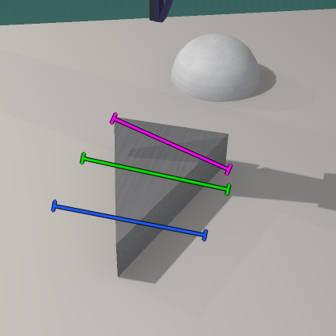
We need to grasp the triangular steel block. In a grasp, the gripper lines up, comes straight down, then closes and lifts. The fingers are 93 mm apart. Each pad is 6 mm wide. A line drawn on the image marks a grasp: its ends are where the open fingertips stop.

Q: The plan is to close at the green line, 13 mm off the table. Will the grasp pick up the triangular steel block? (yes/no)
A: yes
